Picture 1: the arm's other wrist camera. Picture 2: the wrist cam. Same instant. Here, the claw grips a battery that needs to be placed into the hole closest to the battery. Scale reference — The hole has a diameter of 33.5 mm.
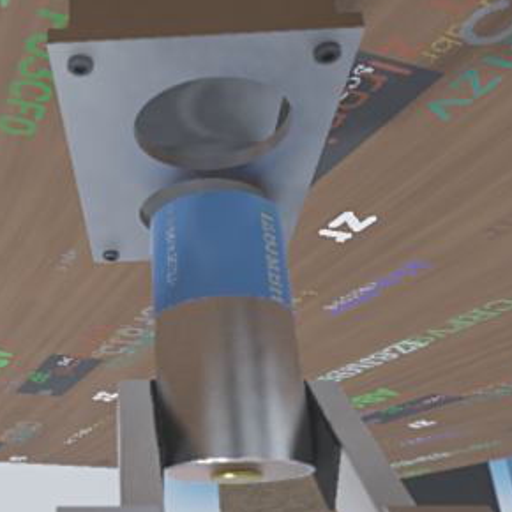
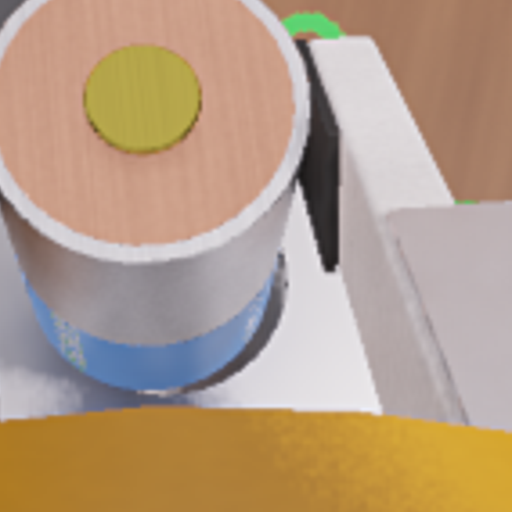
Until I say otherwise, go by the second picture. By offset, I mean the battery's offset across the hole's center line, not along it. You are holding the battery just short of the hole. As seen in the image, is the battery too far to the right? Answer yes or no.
No
